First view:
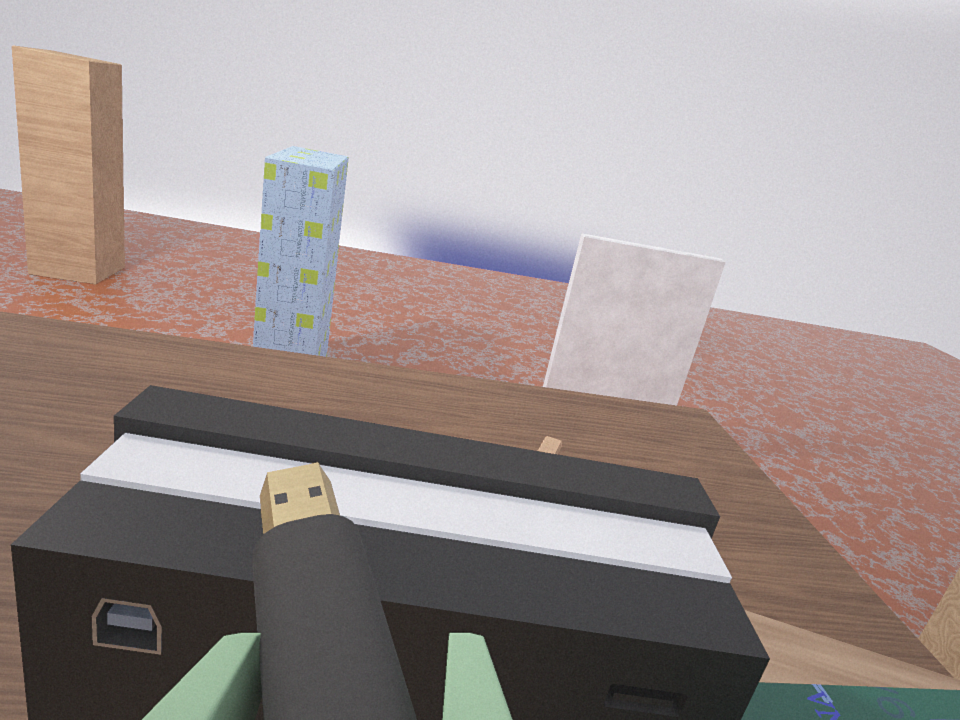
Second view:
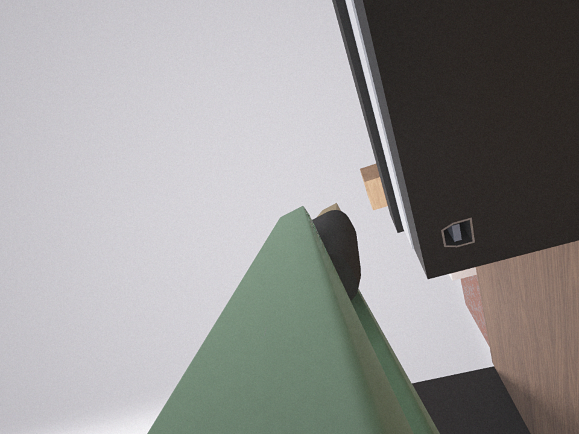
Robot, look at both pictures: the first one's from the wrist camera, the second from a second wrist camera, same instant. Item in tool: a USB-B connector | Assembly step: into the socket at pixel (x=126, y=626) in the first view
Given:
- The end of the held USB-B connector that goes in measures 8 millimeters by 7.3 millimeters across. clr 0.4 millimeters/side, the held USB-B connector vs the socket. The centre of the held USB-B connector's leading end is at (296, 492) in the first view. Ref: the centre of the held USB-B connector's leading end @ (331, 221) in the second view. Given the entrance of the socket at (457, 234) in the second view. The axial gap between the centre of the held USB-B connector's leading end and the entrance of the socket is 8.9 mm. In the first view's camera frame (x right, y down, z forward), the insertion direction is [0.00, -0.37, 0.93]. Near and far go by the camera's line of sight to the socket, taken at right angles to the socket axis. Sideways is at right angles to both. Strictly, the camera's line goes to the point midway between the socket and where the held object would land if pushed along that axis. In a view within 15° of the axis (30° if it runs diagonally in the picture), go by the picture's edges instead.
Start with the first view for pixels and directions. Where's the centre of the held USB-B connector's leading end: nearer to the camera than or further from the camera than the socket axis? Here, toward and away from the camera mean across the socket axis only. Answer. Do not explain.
Nearer
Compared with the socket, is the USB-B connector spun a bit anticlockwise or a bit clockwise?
anticlockwise
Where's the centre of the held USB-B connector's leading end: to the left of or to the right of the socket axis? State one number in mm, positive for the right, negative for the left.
9.5
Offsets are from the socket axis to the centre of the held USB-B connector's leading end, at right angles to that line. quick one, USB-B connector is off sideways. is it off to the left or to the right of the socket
to the right
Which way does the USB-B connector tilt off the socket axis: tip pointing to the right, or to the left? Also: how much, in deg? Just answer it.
Left, 19°
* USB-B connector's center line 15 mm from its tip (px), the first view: (313, 582)
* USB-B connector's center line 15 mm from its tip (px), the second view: (330, 236)
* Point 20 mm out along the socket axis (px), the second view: (485, 278)
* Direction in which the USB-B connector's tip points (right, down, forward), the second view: [0.14, -0.23, 0.96]
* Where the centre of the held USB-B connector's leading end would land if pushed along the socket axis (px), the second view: (329, 204)
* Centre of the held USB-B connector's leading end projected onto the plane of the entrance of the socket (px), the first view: (314, 453)
